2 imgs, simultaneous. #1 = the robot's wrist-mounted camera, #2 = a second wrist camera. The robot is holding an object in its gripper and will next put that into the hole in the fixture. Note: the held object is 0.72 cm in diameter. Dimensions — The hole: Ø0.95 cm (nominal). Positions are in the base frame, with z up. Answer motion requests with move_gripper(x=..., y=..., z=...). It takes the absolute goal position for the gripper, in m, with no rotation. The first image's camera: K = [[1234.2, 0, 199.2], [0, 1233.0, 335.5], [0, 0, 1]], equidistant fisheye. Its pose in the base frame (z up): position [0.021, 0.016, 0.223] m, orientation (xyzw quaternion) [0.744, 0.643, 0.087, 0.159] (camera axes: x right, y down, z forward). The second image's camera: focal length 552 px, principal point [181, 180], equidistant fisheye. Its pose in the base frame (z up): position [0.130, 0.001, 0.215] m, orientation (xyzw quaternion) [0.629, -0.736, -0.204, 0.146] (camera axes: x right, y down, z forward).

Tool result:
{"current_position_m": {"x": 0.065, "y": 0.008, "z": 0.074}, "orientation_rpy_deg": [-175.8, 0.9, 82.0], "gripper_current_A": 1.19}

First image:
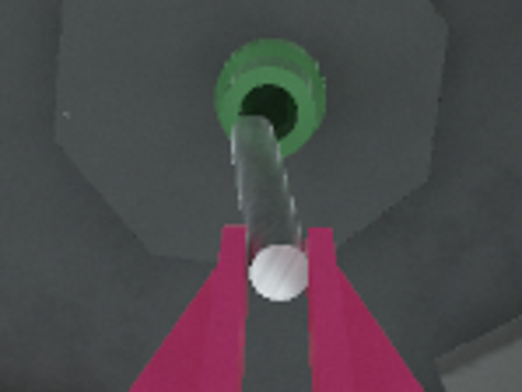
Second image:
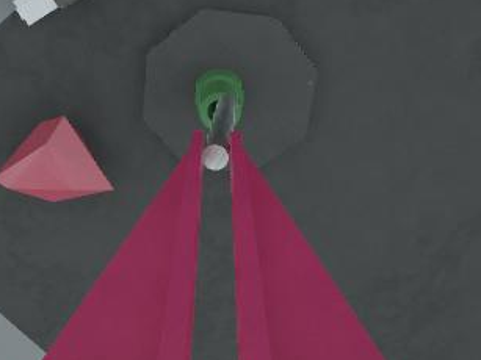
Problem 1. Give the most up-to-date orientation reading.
[-175.8, 0.9, 82.0]
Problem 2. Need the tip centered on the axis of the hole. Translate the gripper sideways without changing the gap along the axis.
move_gripper(x=0.062, y=0.011, z=0.074)
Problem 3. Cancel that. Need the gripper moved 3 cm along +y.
move_gripper(x=0.065, y=0.038, z=0.074)
